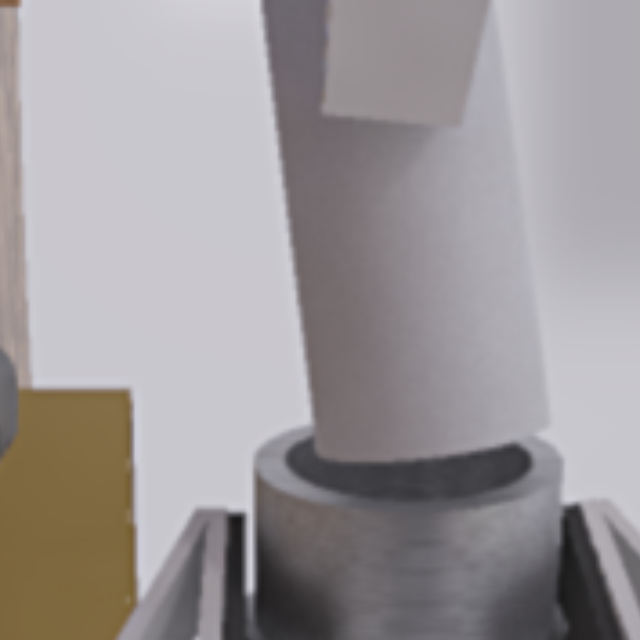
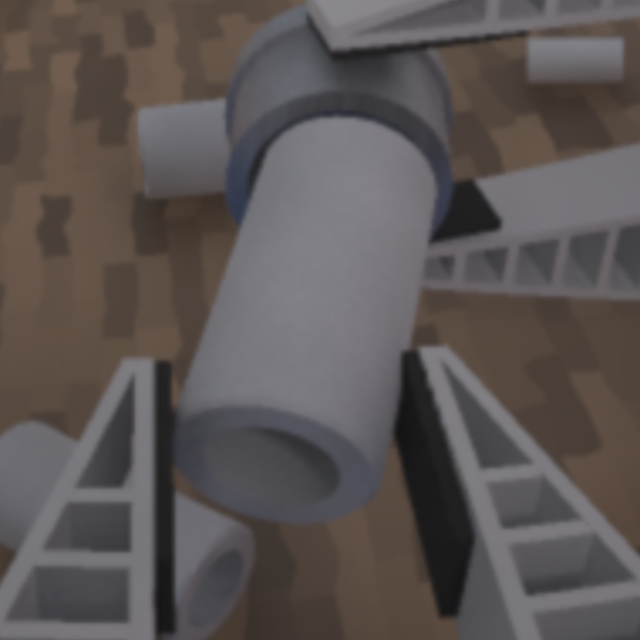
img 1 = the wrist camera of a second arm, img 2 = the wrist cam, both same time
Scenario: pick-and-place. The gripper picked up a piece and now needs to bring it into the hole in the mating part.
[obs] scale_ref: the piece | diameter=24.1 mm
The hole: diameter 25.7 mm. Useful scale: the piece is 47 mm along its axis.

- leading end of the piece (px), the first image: (433, 437)
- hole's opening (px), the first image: (408, 458)
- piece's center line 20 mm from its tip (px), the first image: (409, 242)
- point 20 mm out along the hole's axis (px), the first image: (412, 267)
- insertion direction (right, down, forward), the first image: [0.00, 1.00, 0.02]
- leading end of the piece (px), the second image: (348, 185)
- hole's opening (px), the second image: (338, 188)
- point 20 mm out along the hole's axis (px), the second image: (338, 280)
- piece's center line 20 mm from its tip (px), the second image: (320, 291)
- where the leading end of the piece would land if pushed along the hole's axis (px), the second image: (348, 174)
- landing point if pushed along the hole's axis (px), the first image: (433, 461)
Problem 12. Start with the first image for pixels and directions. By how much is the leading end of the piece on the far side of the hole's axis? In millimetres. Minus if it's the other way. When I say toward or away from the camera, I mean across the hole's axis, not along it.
-1
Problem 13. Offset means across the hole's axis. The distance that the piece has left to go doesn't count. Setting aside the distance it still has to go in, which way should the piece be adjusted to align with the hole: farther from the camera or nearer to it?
Farther
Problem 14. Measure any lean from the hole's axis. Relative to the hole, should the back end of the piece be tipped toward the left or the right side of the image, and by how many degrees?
Toward the right side, 8 degrees
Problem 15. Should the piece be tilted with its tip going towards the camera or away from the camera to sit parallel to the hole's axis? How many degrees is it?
9° away
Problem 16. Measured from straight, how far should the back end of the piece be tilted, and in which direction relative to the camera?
9°, toward the camera
